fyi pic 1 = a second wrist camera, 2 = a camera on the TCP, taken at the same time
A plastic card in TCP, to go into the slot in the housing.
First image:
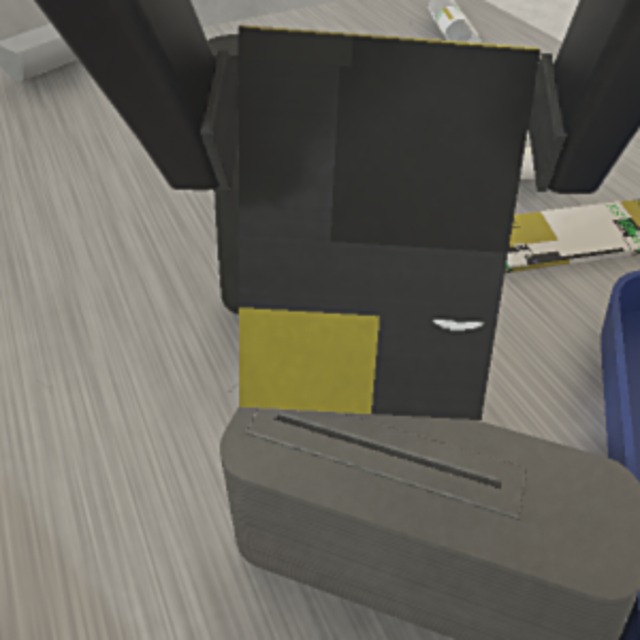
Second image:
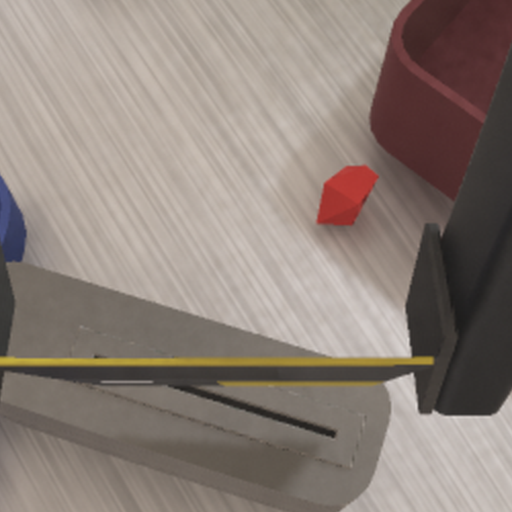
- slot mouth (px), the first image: (383, 448)
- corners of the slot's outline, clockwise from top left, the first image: (280, 414), (497, 479), (495, 486), (278, 419)
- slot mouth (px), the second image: (212, 396)
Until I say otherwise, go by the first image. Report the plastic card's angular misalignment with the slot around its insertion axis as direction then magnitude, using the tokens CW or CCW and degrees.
CCW 17
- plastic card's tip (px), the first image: (361, 412)
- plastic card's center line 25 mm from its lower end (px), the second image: (230, 380)
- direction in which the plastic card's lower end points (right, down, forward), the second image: [0.06, 0.09, 0.99]
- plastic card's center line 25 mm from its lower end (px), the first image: (368, 320)
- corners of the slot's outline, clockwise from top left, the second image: (97, 356), (333, 430), (331, 437), (94, 362)
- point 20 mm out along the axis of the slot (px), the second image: (210, 375)
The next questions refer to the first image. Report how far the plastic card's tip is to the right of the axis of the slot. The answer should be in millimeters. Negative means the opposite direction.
-5
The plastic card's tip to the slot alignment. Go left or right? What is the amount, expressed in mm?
5 mm right
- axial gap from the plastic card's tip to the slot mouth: 13 mm
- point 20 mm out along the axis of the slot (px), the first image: (385, 392)
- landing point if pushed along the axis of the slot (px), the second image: (237, 397)
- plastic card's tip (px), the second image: (237, 384)
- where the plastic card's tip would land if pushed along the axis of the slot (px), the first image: (361, 447)
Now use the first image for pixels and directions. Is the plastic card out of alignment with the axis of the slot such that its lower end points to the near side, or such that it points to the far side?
near side
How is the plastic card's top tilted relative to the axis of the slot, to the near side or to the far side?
far side
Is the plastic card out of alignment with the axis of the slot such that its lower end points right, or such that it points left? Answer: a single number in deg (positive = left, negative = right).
3
